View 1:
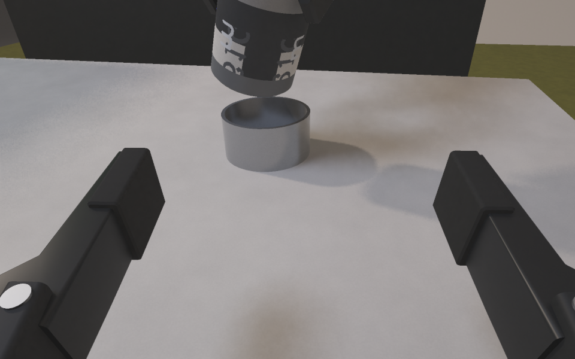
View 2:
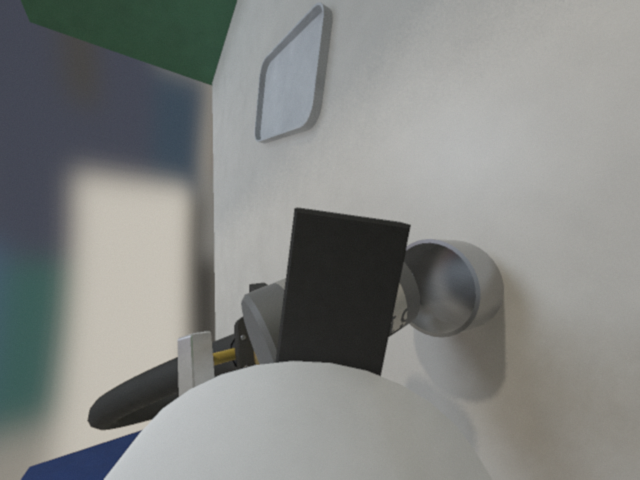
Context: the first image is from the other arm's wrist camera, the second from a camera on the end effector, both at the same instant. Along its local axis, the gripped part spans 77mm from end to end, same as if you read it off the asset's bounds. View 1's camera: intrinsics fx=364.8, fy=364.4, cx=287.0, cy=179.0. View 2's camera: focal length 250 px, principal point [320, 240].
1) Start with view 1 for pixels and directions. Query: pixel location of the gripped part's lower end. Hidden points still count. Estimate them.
[252, 75]

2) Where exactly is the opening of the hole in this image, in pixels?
[265, 111]

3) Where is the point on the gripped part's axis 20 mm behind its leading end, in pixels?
[258, 43]

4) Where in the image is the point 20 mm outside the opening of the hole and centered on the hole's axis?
[264, 80]

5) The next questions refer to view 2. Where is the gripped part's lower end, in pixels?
[386, 283]

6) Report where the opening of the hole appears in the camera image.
[428, 286]

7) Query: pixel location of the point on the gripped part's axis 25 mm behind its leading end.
[352, 300]

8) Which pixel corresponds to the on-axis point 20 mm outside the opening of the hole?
[407, 289]

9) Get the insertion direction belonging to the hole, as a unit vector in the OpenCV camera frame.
[0.83, 0.03, 0.56]

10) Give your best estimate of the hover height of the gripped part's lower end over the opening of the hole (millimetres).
25.2

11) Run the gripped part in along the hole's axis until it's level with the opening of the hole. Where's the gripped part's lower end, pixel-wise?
[413, 280]

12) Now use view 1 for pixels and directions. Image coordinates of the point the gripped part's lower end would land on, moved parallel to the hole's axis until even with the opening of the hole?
[254, 116]

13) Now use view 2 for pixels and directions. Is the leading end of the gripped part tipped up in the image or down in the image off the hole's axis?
Up

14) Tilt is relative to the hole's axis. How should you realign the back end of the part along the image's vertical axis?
Tilt it up

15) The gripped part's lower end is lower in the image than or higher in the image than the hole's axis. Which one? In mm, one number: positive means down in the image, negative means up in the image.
-5.0

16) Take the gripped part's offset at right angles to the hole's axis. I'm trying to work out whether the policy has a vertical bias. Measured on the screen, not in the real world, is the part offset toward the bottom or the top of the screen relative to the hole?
Top

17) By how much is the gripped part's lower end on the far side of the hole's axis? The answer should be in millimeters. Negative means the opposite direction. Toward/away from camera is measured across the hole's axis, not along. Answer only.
9.3

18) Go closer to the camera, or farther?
Closer.

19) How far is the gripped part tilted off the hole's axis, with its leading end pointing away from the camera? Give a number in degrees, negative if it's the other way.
-10

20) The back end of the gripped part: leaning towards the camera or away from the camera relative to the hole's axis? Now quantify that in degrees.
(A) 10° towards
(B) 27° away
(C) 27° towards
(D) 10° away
D

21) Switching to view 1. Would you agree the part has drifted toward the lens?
Yes

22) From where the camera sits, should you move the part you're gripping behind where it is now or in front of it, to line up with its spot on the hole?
Behind

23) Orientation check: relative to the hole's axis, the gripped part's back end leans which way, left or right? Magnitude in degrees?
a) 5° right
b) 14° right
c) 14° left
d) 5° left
b
